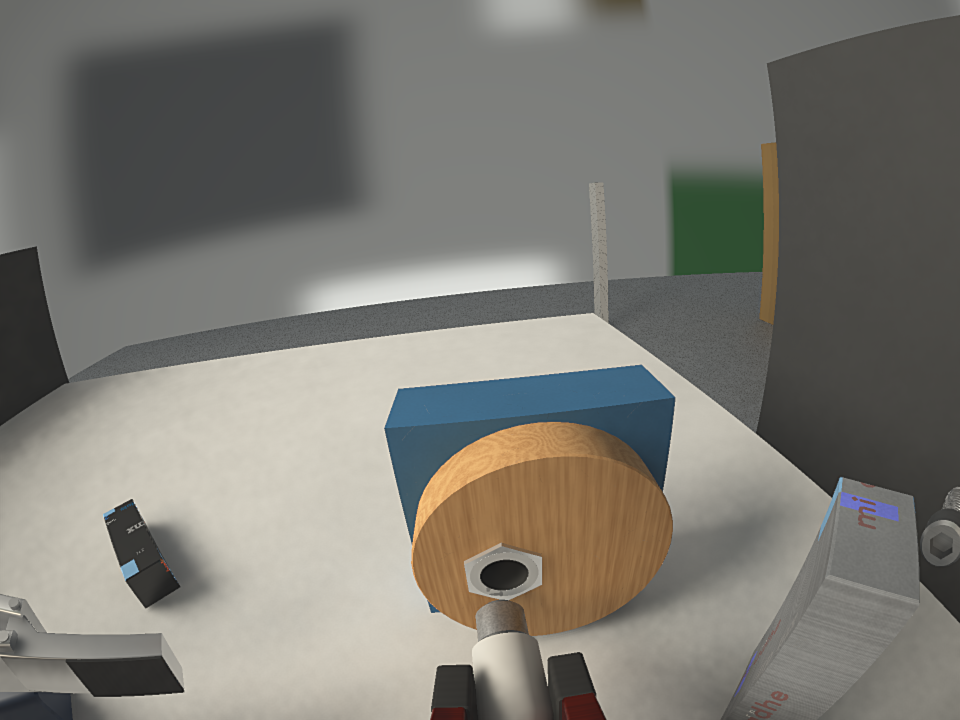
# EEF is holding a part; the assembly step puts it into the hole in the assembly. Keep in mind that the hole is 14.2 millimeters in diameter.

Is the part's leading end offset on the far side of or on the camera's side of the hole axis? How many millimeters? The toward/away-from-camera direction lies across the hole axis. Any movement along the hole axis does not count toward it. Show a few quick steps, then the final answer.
Tip at (499, 609), hole at (504, 575)
Gap along the axis ≈ 8.7 mm
Pushed straight in, it lands at (497, 586)
Its miss has a component of 10.6 px away from the camera
Scale that way ≈ 2.1 px/mm
Offset = 10.6 / 2.1 = 5.0 mm
Answer: far side, 5.0 mm
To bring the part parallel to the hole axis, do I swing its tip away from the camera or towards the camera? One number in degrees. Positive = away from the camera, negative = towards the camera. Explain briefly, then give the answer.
Tip at (499, 609)
30 mm back along its center line: (513, 701)
If it were straight, that would be at (506, 701)
The difference has a component of 0.7 px away from the camera
At about 1.54 px/mm, that's 0.7 / 1.54 = 0.5 mm
Its tail end leans asin(0.5 / 30) = 1° that way, so its tip points towards the camera
Answer: 1
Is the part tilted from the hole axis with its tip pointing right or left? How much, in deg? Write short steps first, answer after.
Tip at (499, 609)
30 mm back along its center line: (513, 701)
If it were straight, that would be at (506, 701)
The difference has a component of 6.6 px right
At about 4.25 px/mm, that's 6.6 / 4.25 = 1.6 mm
Its tail end leans asin(1.6 / 30) = 3° that way, so its tip points left
Answer: left, 3 degrees
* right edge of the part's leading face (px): (515, 607)
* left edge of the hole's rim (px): (479, 577)
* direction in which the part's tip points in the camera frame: [-0.08, -0.35, 0.93]
